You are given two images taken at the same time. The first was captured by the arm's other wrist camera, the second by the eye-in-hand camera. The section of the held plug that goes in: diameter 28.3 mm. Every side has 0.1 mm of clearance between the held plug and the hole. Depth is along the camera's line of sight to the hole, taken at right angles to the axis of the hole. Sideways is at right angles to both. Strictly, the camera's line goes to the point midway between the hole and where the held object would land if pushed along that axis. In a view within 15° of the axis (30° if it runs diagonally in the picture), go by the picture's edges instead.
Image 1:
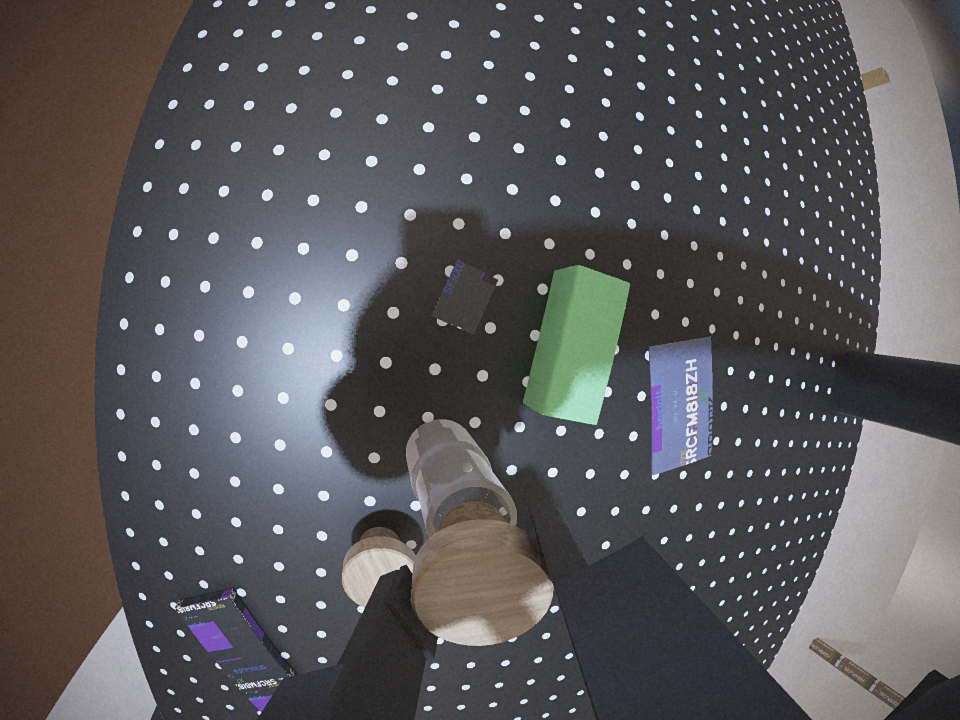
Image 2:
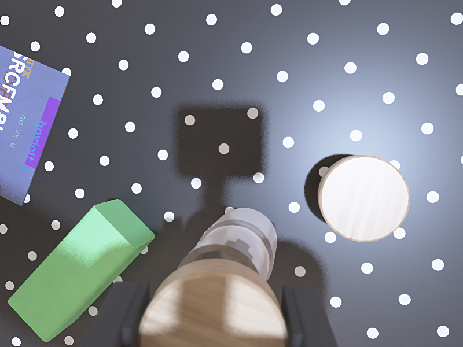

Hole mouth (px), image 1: (472, 522)
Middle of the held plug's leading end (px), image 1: (472, 530)
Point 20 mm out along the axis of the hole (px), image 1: (485, 550)
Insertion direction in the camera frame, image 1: [-0.23, -0.10, 0.97]
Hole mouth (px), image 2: (217, 289)
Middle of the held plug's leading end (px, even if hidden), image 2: (217, 293)
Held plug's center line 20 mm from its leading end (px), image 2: (215, 317)
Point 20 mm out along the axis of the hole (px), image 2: (205, 310)
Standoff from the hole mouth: 4.7 mm
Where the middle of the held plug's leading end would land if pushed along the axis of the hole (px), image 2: (219, 288)
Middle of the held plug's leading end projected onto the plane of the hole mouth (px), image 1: (470, 524)

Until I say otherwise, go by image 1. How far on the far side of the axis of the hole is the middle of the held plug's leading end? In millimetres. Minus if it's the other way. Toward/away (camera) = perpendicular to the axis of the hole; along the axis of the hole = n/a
0.3

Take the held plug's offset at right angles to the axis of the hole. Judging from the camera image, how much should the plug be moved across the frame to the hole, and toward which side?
1.0 mm toward the right

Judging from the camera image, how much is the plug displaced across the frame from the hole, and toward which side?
1.0 mm toward the left

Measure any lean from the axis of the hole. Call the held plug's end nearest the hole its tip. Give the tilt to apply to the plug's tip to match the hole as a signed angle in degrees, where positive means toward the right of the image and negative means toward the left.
-9°

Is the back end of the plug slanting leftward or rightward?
It slants leftward.

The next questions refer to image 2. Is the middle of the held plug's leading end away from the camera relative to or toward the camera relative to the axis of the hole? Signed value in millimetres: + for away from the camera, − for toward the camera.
-0.6
